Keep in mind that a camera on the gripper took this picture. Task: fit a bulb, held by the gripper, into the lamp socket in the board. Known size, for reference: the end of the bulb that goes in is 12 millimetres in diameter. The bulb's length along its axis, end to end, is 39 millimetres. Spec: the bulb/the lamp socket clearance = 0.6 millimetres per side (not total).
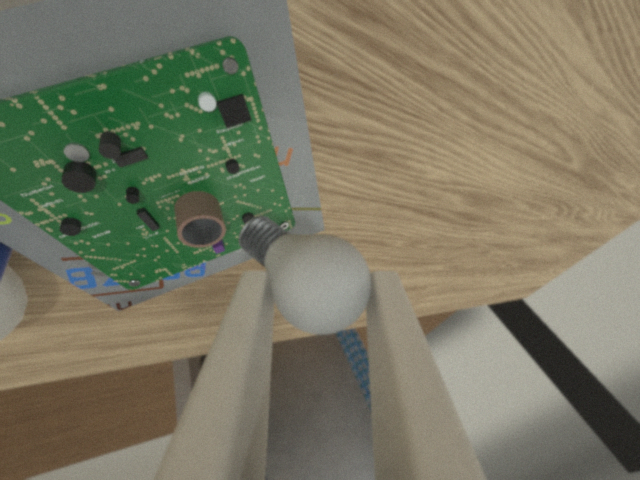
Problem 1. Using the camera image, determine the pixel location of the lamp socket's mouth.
[202, 232]
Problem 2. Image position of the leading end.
[254, 232]
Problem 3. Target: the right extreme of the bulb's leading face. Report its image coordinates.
[269, 223]
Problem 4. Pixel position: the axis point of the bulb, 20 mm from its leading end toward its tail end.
[302, 269]
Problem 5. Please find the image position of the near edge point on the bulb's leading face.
[251, 217]
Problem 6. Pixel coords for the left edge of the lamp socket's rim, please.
[182, 236]
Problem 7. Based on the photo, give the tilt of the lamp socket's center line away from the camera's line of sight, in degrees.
45
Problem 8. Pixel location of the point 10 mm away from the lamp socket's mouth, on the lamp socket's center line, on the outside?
[206, 253]
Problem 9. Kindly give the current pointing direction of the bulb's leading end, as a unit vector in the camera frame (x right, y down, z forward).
[-0.73, -0.48, 0.48]
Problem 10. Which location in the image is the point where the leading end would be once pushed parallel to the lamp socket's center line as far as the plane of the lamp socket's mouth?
[240, 193]
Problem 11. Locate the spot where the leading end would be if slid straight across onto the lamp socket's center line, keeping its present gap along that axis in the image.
[210, 273]
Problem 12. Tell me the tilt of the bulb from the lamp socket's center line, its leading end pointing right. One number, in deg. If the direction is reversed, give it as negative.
-25
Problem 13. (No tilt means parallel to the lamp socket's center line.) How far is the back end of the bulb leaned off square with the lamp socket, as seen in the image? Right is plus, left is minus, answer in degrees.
25°
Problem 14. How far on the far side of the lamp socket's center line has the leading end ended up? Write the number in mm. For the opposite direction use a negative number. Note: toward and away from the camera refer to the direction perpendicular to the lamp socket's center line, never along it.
-14
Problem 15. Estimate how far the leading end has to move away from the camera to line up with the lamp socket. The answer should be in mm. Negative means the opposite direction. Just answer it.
14
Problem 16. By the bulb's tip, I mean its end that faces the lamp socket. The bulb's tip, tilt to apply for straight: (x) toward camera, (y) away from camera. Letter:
x
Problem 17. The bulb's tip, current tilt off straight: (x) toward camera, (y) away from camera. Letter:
y
